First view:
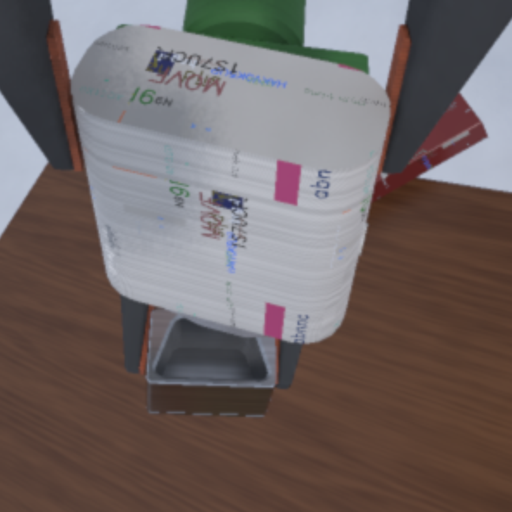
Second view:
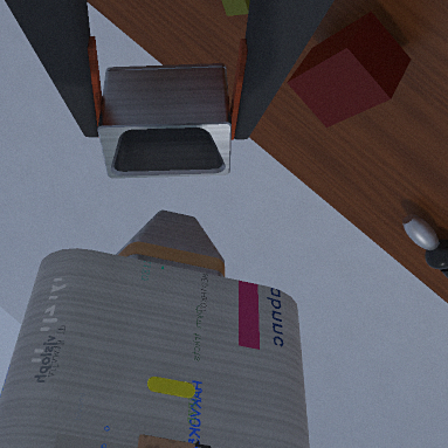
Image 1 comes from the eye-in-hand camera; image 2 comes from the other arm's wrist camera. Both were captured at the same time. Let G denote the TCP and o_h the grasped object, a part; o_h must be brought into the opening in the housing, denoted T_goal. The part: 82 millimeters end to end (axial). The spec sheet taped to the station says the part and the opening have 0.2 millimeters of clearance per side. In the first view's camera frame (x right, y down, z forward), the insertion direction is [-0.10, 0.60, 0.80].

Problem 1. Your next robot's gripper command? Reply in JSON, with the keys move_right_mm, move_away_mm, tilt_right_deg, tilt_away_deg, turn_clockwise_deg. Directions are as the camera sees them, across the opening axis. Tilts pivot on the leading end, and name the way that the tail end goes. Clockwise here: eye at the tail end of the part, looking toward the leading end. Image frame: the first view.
{"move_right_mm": -2.6, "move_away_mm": 1.5, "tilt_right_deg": 5, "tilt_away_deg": -3, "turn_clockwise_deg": -16}
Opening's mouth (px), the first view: (212, 346)
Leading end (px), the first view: (227, 319)
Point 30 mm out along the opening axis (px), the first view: (220, 297)
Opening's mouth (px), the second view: (166, 152)
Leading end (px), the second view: (175, 222)
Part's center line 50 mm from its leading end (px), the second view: (153, 438)
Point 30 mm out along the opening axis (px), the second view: (164, 247)
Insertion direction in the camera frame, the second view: [0.00, -0.72, 0.69]
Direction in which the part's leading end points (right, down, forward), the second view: [0.08, -0.68, 0.73]
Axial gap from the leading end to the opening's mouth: 22 mm
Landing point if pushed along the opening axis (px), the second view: (175, 156)
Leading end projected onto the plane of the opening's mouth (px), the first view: (221, 353)
